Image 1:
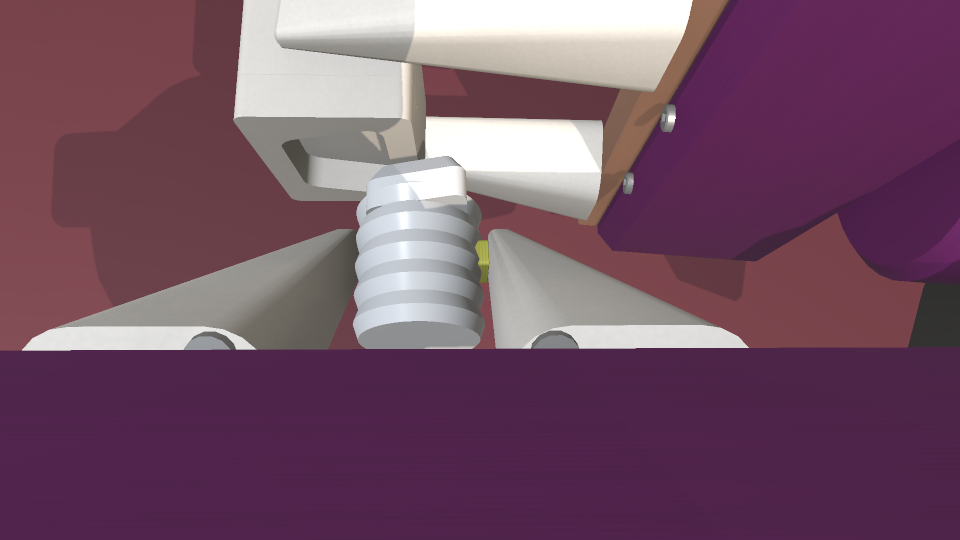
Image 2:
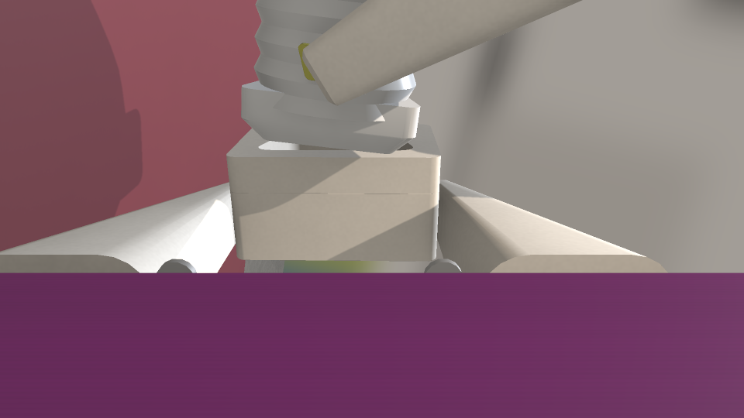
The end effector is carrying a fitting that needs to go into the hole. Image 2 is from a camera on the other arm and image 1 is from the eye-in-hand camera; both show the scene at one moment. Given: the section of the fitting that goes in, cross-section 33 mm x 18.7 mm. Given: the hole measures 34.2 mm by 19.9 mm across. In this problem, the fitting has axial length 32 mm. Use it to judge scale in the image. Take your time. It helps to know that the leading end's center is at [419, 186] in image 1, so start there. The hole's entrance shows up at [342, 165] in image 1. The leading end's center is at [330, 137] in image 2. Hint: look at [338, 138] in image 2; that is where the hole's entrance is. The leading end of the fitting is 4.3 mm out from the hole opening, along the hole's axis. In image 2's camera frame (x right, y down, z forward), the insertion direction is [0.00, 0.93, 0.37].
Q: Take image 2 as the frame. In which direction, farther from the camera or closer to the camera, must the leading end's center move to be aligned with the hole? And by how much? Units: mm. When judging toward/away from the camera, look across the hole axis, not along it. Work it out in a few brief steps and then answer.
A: Image 2: leading end at [330, 137], hole at [338, 138]
Image 1: leading end at [419, 186], hole at [342, 165]
Let g be the gap along the axis, d the offset away from image 2's camera, and s the offset to the right in image 2
s ≈ -1.6 mm
In image 2 it looks 0.3 mm out along the axis: 0.97 g + 0.25 d = 0.3
In image 1 it looks 15.5 mm across the axis (right is positive): -0.96 d - 0.27 s = 15.5
Solving: g = 4.4 mm, d = -15.7 mm
So: Farther, 15.7 mm
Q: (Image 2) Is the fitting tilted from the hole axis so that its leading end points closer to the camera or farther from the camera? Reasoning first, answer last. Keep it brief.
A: If it were straight, the fitting would be seen about 76° from end-on
It's seen about 74° from end-on
Its back end leans 76 - 74 = 2° closer to the camera, so its leading end points farther from the camera
So: Farther
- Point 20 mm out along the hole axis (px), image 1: [338, 260]
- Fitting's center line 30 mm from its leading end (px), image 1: [419, 329]
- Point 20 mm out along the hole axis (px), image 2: [335, 50]
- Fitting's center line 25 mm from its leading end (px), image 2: [341, 7]
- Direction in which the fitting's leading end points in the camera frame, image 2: [-0.11, 0.91, 0.39]
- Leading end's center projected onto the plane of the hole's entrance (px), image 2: [331, 157]
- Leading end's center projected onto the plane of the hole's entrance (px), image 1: [419, 166]
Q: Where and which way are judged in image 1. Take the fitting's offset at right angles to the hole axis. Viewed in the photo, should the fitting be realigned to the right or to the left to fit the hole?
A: Left
